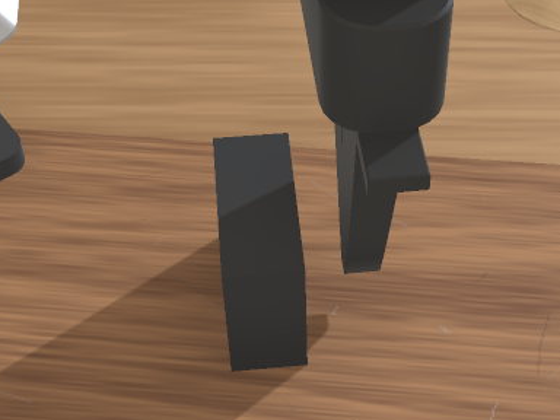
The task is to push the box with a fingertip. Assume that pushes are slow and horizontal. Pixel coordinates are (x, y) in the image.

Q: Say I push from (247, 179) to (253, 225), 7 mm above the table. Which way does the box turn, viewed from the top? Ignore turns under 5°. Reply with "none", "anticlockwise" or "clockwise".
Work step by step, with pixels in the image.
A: In the image, it goes mostly down.
The center of mass is at (259, 251). Projected to the push's height, it's at (262, 283).
The push's line passes through the center of mass.
Pushing down, through the center of mass, slides it with almost no turn.
Answer: none
